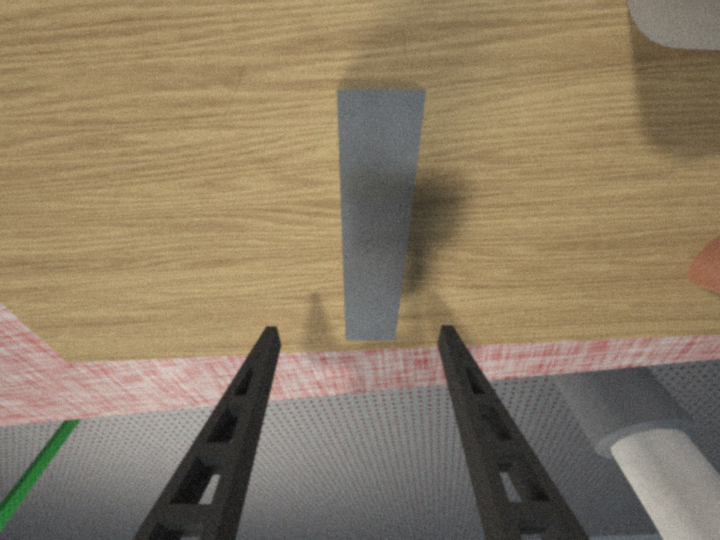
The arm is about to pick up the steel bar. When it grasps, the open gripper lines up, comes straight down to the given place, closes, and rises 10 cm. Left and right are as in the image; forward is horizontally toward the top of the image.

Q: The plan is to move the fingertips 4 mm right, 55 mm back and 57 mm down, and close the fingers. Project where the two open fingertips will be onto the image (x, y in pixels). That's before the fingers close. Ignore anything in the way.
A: (316, 322) and (414, 321)

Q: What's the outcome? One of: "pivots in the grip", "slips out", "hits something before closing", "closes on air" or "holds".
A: pivots in the grip

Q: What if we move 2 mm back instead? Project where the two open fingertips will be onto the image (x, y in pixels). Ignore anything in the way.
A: (280, 339) and (438, 338)

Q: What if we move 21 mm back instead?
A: (286, 364) and (432, 363)
